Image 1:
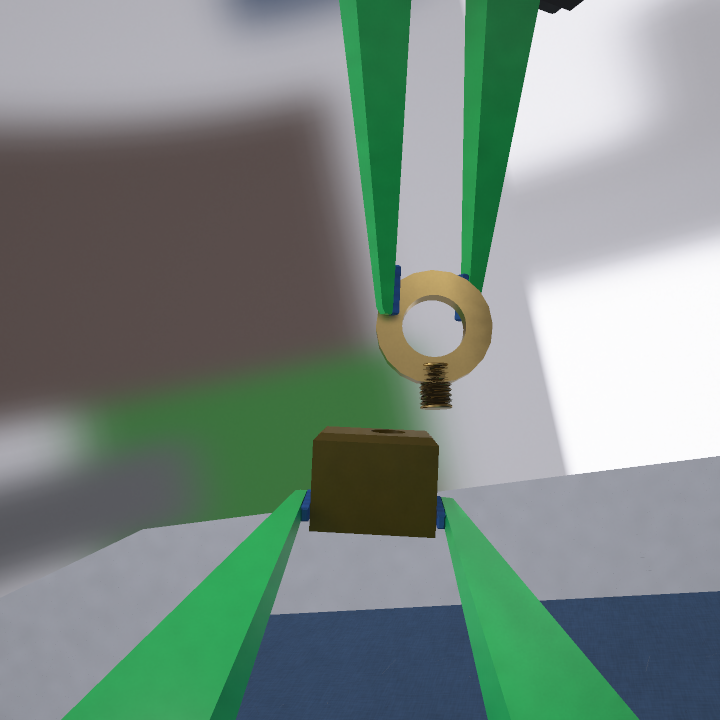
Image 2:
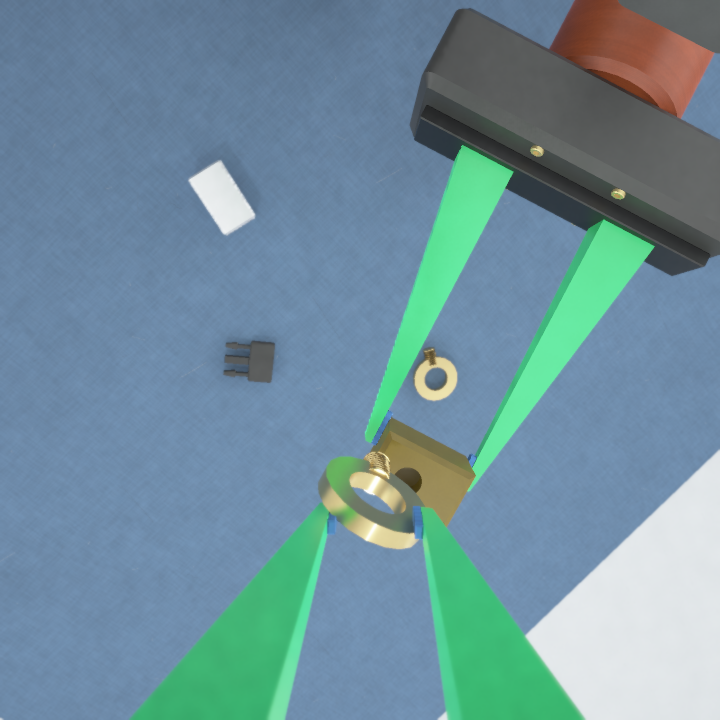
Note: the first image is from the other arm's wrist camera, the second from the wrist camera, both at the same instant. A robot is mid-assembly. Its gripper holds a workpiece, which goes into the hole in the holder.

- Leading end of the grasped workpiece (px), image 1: [436, 408]
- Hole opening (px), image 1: [388, 431]
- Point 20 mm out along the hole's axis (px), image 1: [390, 365]
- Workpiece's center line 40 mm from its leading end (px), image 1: [431, 279]
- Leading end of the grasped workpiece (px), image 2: [376, 463]
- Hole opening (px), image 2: [407, 481]
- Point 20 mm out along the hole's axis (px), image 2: [409, 501]
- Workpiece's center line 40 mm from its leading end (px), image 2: [371, 528]
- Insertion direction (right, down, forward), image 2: [0.05, -0.11, 0.99]
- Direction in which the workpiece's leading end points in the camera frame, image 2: [0.07, -0.27, 0.96]
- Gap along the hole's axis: 7.8 mm
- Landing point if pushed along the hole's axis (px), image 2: [376, 457]
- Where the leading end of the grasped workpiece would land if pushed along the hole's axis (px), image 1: [435, 434]
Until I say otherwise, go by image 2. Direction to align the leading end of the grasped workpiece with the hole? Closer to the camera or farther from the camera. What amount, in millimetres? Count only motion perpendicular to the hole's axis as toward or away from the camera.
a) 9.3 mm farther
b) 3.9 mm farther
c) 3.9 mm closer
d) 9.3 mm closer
a
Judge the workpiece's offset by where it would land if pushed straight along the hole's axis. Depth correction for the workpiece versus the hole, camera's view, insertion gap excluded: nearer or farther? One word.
farther
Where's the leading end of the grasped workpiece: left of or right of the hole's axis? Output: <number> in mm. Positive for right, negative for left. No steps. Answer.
-10.8
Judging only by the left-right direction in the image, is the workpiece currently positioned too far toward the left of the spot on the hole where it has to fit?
Yes
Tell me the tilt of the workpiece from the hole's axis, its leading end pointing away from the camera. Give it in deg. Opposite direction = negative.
-9
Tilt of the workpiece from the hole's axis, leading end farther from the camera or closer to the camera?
Closer
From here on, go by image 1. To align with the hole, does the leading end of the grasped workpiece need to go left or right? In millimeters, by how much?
Left, 14.1 mm
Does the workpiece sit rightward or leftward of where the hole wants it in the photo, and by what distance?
Rightward, 14.1 mm
